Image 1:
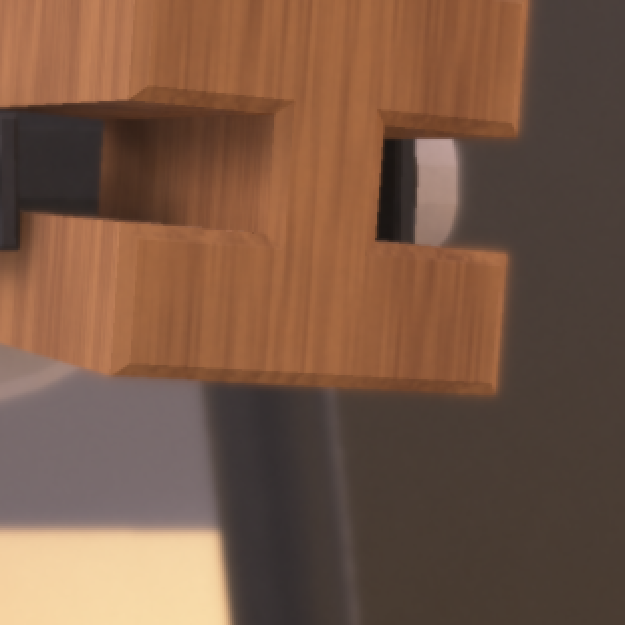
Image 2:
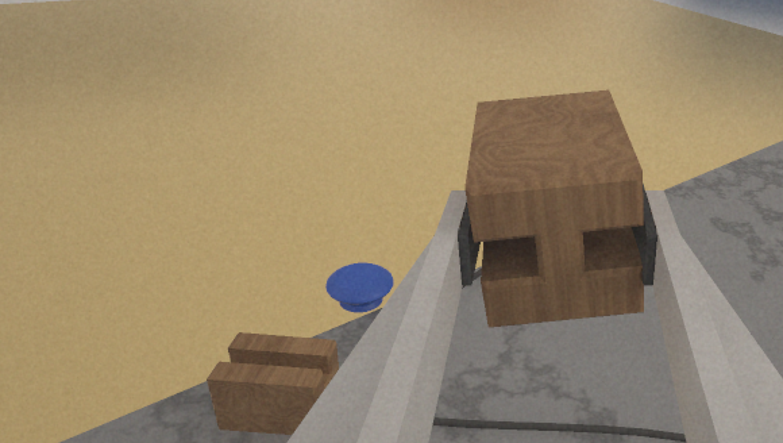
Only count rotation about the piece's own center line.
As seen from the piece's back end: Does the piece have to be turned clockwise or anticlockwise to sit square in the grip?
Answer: clockwise
